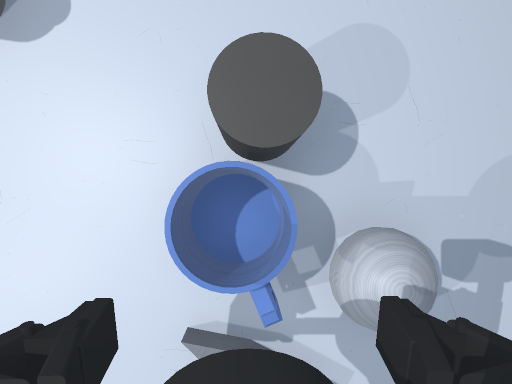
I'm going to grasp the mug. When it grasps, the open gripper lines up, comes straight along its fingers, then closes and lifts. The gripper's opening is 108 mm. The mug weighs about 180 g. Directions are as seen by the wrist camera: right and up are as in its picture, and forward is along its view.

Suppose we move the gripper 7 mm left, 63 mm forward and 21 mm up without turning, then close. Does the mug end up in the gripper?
Yes.

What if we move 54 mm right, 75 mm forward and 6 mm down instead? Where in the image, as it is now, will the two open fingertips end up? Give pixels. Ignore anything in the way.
[250, 289] and [422, 288]
